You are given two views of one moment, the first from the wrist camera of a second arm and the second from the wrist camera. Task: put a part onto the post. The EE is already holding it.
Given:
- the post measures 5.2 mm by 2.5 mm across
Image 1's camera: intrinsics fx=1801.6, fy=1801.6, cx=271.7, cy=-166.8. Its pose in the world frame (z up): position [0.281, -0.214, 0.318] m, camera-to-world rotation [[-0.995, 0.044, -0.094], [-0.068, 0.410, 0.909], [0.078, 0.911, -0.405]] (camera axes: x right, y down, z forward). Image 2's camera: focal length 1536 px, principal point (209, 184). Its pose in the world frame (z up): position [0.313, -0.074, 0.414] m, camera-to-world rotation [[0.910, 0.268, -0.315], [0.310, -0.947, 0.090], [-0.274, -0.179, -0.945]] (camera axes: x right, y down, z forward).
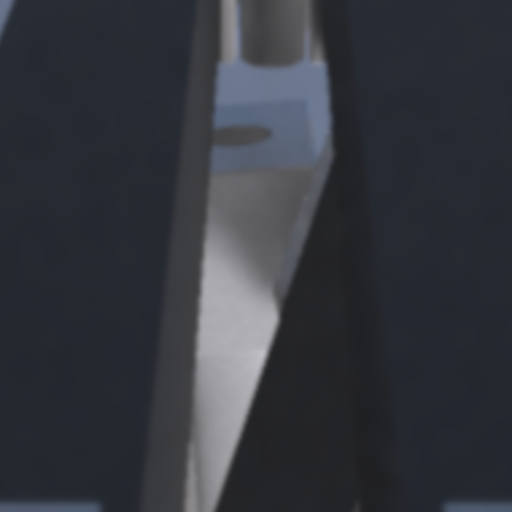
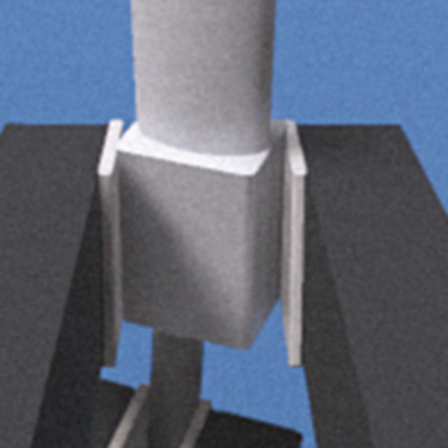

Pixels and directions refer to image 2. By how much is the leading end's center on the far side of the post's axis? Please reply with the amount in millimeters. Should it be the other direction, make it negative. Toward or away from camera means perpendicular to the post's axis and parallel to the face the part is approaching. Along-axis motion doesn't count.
-2.8
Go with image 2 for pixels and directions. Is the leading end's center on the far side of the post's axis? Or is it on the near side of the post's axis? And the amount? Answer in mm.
2.8 mm to the near side
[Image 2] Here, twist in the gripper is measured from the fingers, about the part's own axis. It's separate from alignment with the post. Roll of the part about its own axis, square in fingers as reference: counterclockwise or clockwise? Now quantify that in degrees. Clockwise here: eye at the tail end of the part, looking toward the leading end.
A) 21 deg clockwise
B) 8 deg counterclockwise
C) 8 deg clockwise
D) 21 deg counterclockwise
A
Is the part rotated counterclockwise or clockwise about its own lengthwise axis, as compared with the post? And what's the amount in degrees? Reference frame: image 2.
3 deg clockwise
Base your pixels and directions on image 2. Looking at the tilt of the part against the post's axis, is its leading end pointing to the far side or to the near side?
Near side
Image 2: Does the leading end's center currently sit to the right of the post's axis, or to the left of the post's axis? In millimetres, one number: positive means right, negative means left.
2.1
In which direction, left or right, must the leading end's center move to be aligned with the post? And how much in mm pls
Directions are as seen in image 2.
2.1 mm left
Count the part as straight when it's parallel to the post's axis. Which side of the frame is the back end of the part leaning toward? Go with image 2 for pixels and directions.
Left
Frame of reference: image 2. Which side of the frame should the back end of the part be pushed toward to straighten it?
Right
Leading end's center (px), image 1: (237, 135)
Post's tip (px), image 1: (272, 64)
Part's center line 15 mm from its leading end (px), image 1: (249, 283)
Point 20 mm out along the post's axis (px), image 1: (272, 265)
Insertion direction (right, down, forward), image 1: [0.00, -0.91, -0.42]
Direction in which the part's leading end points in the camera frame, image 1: [-0.06, -0.90, -0.43]
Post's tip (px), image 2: (178, 333)
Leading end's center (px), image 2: (202, 308)
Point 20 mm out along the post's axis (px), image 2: (188, 152)
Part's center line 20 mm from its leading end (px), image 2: (202, 114)
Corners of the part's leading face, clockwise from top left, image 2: (160, 265), (284, 293), (248, 354), (118, 323)
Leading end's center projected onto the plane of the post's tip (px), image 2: (199, 354)
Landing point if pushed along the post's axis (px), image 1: (236, 78)
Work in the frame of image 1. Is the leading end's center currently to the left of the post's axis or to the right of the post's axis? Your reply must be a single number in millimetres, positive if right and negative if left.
-2.8
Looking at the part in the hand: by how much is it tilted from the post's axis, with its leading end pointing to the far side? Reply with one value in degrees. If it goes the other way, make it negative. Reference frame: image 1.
-1
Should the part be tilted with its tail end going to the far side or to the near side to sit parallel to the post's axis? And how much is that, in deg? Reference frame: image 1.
1 deg to the near side
